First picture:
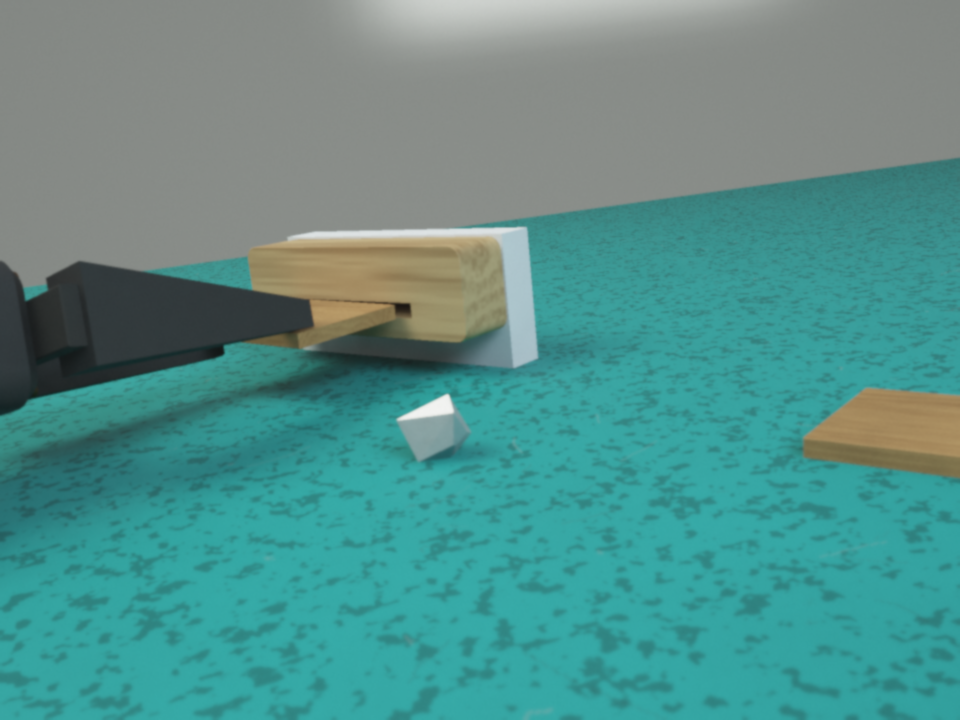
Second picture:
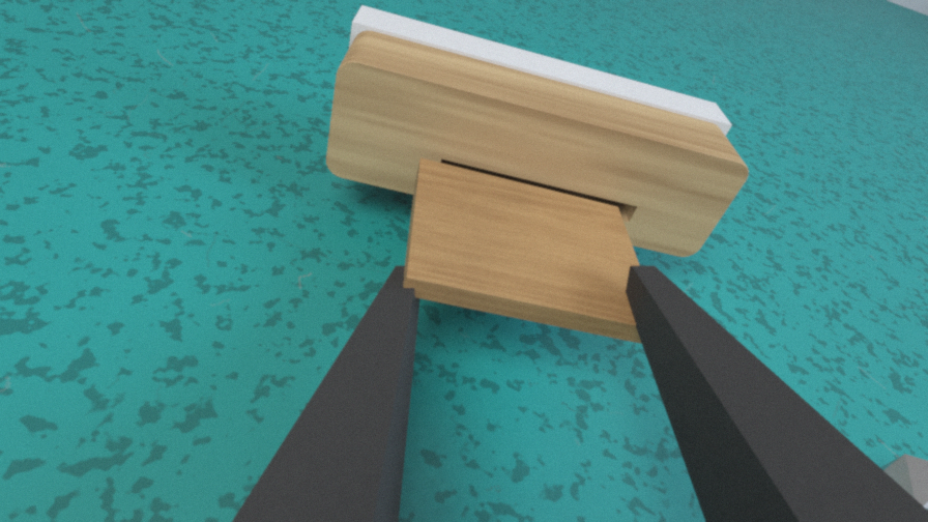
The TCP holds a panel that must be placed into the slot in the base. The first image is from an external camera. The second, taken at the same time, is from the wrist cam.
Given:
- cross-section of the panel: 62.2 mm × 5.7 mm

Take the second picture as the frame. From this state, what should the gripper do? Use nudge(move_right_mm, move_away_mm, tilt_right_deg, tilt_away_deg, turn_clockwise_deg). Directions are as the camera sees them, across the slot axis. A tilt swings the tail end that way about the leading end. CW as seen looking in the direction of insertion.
nudge(5.7, 3.1, -2, -1, -1)
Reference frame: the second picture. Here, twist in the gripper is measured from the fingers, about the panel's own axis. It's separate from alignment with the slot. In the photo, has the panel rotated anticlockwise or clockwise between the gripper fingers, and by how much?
It has rotated 16° clockwise between the fingers.
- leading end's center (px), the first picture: (338, 308)
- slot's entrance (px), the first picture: (354, 308)
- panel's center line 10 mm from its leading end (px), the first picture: (321, 312)
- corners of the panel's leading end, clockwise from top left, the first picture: (286, 297), (394, 304), (396, 319), (287, 310)
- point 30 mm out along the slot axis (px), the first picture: (300, 323)
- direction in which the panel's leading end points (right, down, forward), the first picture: [0.59, -0.24, 0.77]
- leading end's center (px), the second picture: (519, 190)
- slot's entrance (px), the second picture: (538, 191)
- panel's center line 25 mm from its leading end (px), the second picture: (526, 241)
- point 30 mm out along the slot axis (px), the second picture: (546, 252)
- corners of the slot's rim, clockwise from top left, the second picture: (441, 158), (637, 206), (628, 222), (436, 176)
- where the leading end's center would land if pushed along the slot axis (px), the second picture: (518, 185)
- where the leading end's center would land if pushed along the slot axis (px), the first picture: (343, 306)
